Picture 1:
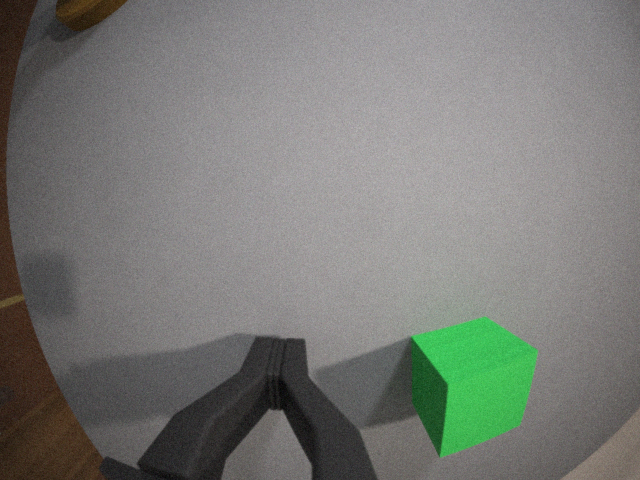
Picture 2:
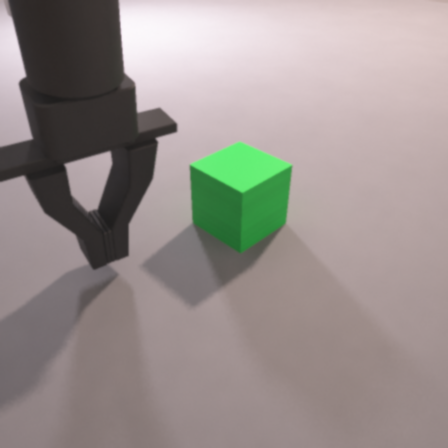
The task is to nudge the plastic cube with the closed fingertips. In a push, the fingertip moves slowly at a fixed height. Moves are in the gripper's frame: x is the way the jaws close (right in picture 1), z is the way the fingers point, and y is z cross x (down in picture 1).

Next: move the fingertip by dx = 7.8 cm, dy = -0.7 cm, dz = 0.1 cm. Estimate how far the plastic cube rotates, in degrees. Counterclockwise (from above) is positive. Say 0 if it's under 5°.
-28

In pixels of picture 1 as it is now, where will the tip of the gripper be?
[442, 338]

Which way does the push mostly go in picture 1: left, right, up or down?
right

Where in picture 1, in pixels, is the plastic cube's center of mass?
[468, 383]
